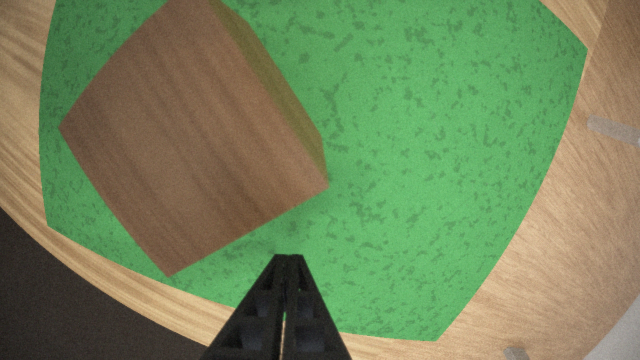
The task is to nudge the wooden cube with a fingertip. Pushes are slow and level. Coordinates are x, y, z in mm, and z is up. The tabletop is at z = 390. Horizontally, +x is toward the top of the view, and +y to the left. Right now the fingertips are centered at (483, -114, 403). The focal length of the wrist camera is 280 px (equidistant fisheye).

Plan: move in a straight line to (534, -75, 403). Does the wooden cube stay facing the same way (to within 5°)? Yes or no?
No

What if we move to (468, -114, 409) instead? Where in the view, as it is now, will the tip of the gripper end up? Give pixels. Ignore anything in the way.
(290, 297)

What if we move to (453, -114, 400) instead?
(293, 307)
